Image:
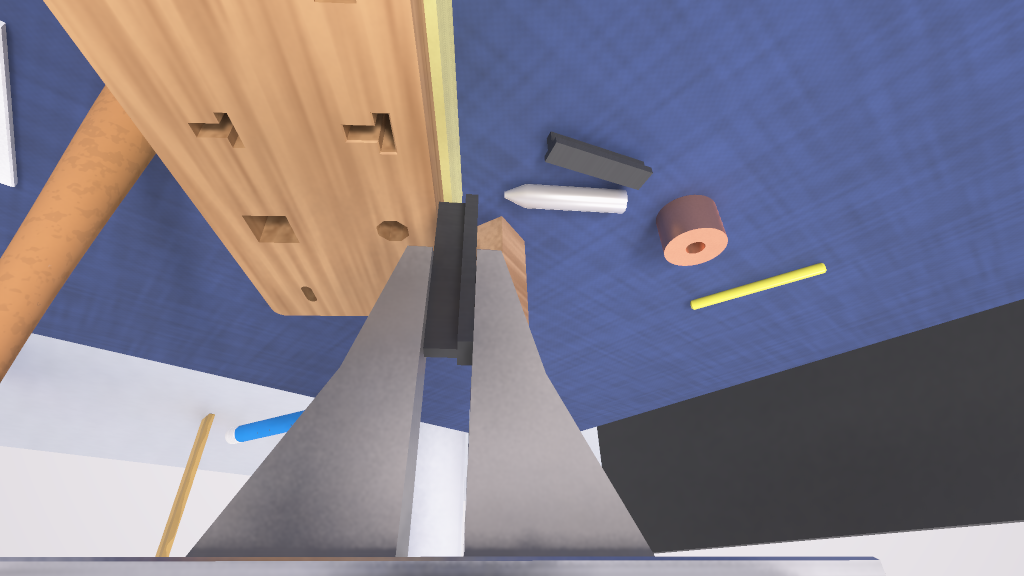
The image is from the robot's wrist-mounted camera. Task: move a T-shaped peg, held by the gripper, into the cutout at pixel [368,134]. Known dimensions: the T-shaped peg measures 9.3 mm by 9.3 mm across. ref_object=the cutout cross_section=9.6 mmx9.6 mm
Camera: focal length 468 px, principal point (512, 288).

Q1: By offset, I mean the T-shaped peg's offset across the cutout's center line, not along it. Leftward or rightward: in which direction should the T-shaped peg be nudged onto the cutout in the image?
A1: Leftward

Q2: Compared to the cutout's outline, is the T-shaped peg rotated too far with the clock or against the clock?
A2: with

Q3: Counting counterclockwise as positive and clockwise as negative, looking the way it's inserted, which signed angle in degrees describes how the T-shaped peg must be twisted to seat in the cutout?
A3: 3°

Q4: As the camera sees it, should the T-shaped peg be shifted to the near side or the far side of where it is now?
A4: the near side

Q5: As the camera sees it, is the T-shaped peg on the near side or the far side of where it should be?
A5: the far side

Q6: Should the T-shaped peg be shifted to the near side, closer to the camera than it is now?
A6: Yes

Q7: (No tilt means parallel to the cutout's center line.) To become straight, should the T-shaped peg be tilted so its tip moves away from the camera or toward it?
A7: It should be tilted so its tip moves toward the camera.
